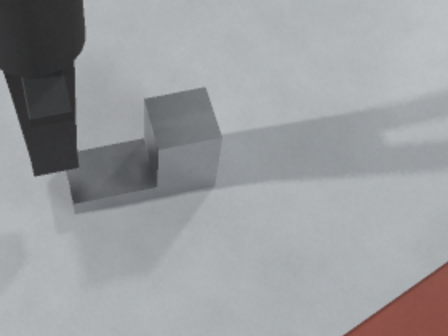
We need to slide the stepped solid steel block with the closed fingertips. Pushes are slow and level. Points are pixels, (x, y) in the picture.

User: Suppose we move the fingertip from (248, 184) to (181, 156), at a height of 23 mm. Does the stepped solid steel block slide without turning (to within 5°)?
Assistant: No
